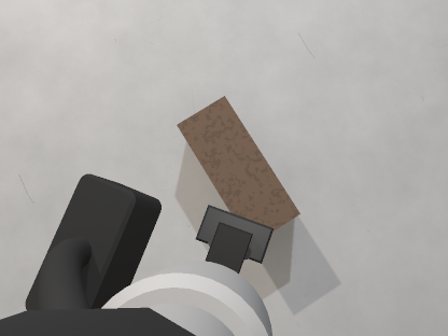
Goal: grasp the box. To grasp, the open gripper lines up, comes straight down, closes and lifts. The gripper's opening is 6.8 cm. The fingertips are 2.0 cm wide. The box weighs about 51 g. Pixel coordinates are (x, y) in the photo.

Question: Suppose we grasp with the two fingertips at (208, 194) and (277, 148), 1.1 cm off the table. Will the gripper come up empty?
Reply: No.
